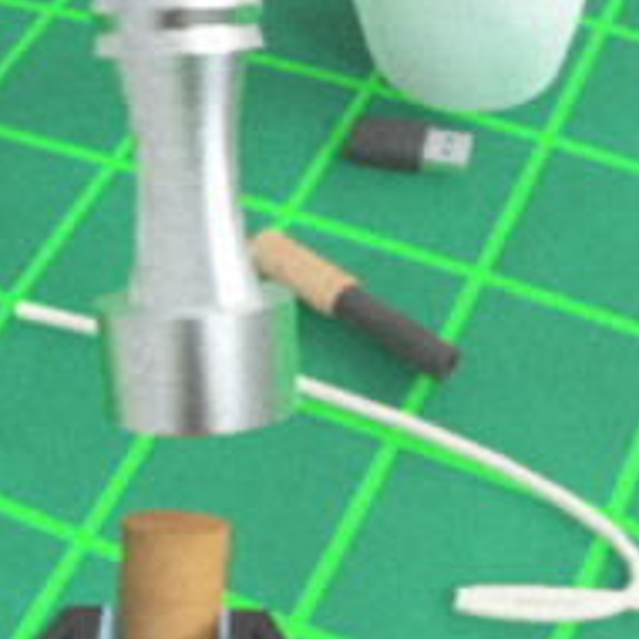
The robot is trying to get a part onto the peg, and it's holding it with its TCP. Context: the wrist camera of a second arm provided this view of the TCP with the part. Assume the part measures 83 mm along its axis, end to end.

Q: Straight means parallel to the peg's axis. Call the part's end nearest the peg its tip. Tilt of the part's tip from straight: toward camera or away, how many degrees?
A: Away, 8°
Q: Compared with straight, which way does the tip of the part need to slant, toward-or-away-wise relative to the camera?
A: Toward the camera
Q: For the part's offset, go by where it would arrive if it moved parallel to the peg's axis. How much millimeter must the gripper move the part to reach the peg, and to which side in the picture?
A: 2 mm to the left
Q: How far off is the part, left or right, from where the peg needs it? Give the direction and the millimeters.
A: 2 mm right
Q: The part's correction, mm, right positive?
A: -2 mm
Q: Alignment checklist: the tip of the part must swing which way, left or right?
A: left
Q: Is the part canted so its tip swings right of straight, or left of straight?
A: Right
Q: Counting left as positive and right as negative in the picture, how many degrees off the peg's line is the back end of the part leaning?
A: 7°
